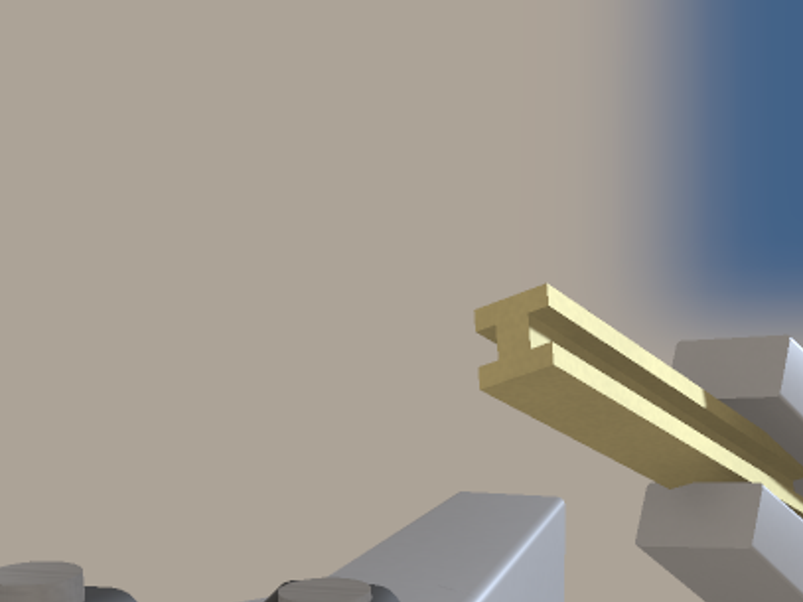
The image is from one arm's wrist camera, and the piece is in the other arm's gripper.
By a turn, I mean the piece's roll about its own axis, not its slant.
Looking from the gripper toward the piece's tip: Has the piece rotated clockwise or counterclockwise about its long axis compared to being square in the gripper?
Clockwise
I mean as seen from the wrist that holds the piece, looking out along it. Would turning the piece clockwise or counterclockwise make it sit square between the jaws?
Counterclockwise
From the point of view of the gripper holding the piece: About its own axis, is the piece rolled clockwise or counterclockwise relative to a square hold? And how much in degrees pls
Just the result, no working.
Clockwise, 15.4 degrees
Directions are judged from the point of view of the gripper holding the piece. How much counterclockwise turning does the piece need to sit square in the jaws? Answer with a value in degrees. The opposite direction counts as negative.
15.4
